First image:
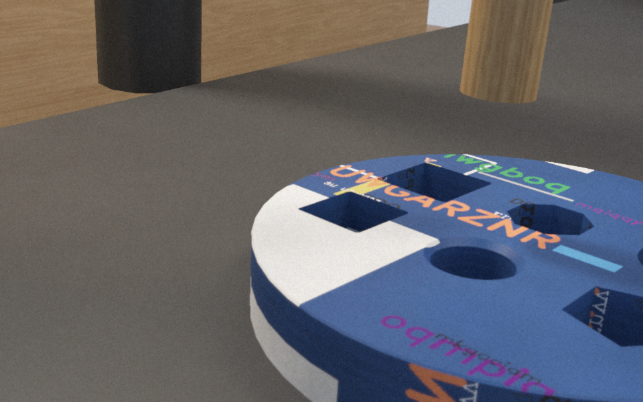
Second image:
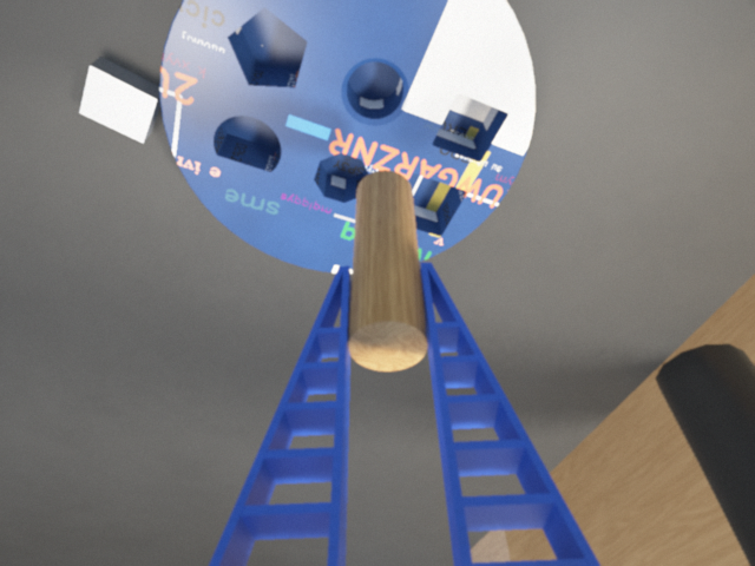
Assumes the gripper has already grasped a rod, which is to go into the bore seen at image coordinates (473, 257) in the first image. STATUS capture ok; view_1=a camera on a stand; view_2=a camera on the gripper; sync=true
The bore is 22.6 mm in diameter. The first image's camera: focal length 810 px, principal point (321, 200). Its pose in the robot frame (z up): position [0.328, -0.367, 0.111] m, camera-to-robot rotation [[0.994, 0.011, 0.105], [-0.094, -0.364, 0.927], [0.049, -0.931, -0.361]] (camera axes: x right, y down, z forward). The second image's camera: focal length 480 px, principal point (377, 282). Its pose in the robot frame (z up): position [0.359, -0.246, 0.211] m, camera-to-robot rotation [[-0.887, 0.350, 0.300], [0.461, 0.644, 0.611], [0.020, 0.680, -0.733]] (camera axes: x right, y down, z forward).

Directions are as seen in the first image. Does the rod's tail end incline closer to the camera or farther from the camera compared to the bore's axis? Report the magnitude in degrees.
farther, 1°
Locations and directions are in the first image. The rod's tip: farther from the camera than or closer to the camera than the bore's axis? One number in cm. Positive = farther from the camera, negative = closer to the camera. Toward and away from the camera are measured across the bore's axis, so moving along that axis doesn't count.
+2.18
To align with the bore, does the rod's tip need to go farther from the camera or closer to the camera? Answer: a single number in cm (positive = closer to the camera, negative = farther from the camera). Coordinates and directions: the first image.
+2.18
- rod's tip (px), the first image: (497, 93)
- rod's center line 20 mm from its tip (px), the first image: (509, 18)
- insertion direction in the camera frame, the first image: [-0.05, 0.93, 0.36]
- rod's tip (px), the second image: (384, 194)
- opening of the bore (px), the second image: (375, 93)
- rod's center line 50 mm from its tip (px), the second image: (386, 291)
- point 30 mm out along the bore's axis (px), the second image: (376, 127)
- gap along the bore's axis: 3.89 cm
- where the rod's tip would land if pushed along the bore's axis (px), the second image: (381, 144)
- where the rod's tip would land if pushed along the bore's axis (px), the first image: (480, 226)
